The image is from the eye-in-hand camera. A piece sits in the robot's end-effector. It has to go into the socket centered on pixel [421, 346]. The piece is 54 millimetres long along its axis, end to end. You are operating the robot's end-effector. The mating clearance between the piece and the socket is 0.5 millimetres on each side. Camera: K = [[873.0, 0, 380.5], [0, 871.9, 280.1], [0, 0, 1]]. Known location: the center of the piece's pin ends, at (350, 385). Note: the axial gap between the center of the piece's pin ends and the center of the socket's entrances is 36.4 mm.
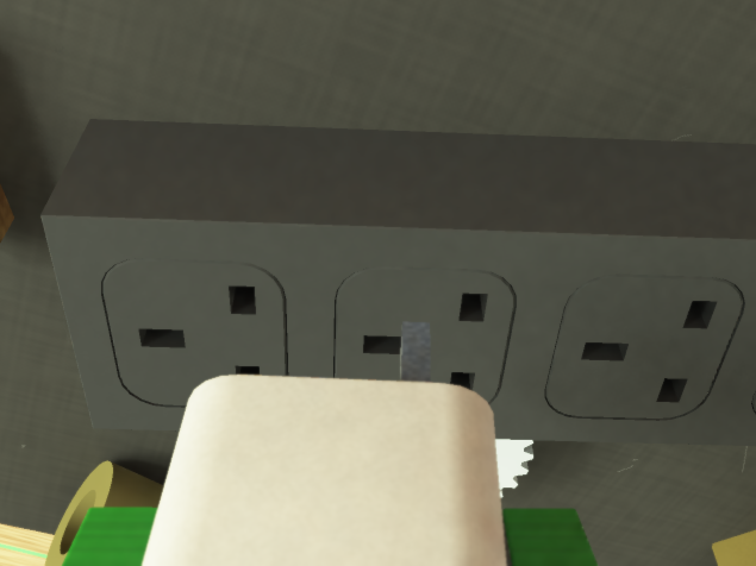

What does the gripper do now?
Swing the piece's back end 2.2° right, pivoting on its tip. Move the piece 13 mm right and 27 mm away from the camera. Then slide it straight in.
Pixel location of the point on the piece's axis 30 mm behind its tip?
(336, 553)
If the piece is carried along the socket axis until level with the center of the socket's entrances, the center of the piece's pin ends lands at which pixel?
(354, 244)
